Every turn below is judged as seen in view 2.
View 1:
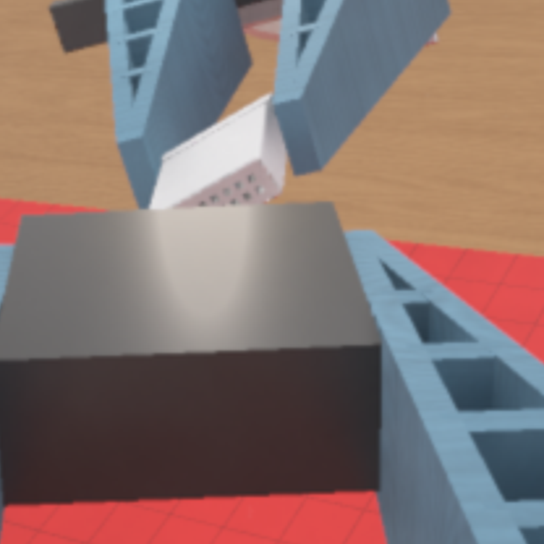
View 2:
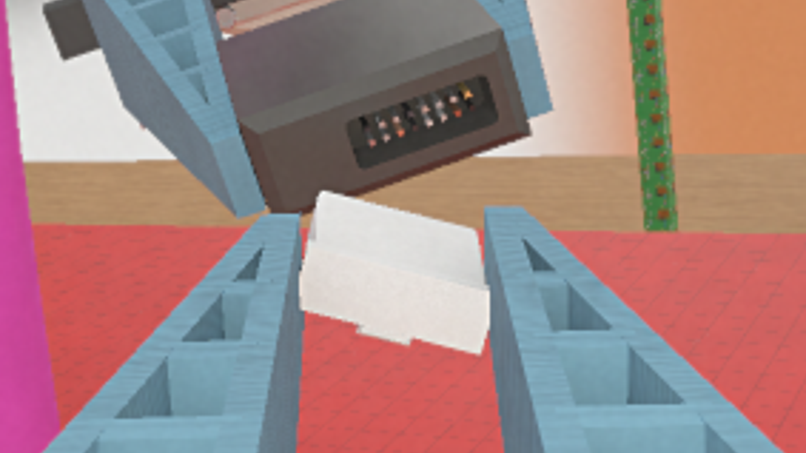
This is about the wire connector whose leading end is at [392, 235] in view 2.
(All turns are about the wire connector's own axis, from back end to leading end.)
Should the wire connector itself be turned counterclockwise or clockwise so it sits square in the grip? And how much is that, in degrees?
Counterclockwise, 17°
